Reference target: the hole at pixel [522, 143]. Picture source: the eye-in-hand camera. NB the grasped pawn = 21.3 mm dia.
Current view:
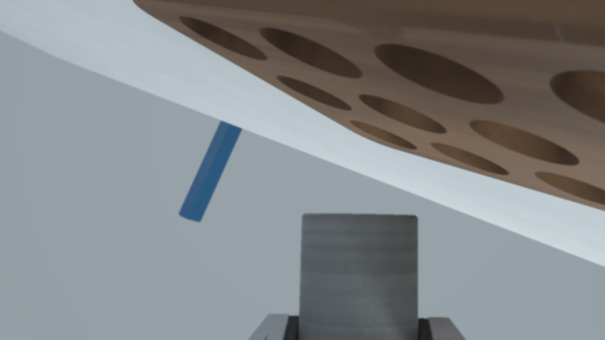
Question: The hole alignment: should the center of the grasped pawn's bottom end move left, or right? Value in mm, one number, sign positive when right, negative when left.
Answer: 22.9
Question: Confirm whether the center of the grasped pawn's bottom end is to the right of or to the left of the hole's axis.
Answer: Left
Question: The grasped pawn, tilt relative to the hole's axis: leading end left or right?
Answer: Left
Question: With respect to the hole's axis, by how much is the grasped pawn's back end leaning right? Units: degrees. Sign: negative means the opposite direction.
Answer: 22
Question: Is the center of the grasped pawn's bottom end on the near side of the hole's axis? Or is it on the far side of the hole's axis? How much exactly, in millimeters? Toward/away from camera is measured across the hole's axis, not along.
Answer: Near side, 5.0 mm
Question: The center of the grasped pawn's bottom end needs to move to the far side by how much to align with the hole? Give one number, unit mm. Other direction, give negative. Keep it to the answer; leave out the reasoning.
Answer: 5.0
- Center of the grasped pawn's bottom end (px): (359, 214)
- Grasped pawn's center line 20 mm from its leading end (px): (358, 327)
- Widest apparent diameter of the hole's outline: 117 px
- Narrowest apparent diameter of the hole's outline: 23 px
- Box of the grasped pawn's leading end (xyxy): [304, 213, 415, 215]
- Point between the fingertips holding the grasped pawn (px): (358, 330)
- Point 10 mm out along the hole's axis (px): (503, 192)
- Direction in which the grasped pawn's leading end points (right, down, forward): [0.02, -0.99, 0.15]
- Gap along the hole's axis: 24.3 mm
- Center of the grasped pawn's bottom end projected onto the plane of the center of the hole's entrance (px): (409, 94)
